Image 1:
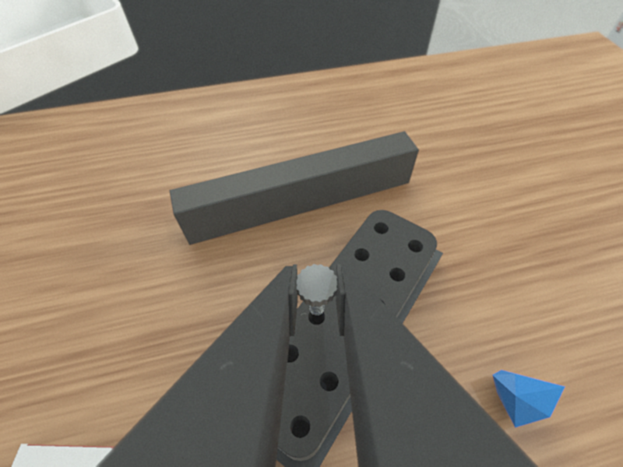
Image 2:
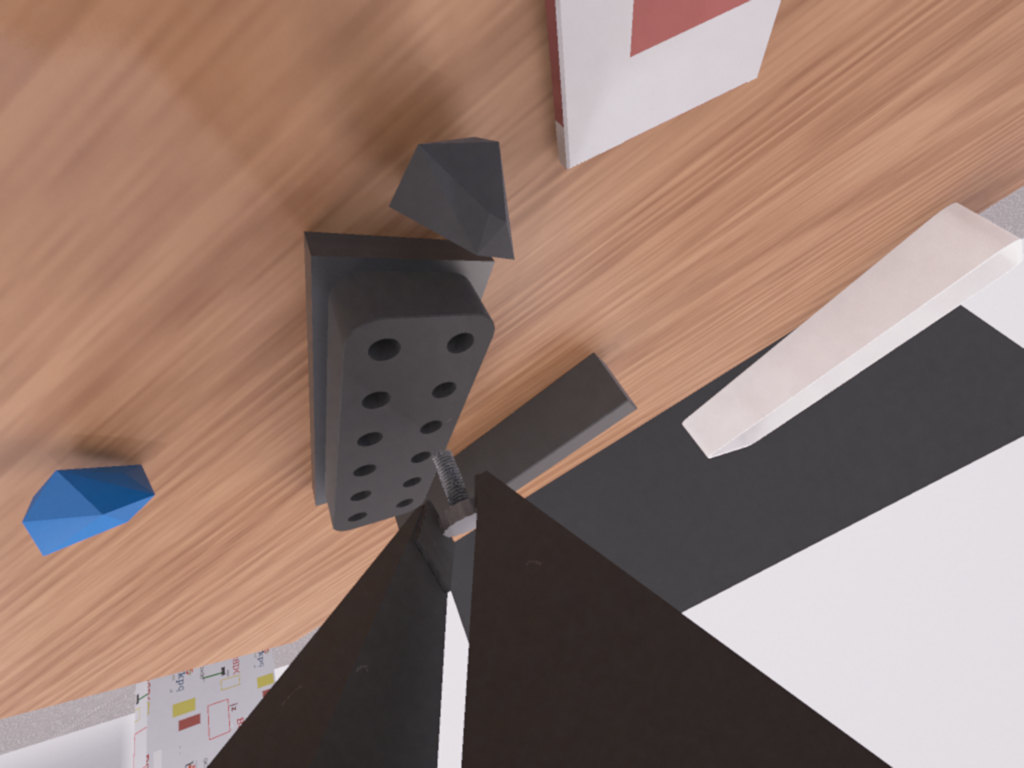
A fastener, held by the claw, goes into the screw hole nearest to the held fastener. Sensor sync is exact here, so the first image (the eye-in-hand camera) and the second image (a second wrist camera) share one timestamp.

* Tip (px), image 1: [316, 308]
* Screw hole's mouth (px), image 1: [316, 316]
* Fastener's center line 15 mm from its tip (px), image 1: [316, 291]
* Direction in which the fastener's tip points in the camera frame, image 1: [0.00, 0.56, 0.83]
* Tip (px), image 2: [441, 454]
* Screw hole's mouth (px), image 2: [431, 427]
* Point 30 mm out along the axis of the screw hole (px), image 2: [467, 517]
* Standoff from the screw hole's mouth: 10.1 mm
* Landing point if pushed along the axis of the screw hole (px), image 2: [430, 426]
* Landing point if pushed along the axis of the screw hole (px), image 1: [316, 318]
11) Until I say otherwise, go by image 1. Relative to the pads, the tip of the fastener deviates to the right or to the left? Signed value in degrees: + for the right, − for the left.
0
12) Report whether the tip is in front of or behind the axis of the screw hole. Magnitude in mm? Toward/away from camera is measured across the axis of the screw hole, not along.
0.6 mm in front
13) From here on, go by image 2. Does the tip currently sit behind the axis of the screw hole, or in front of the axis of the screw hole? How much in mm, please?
0.6 mm in front
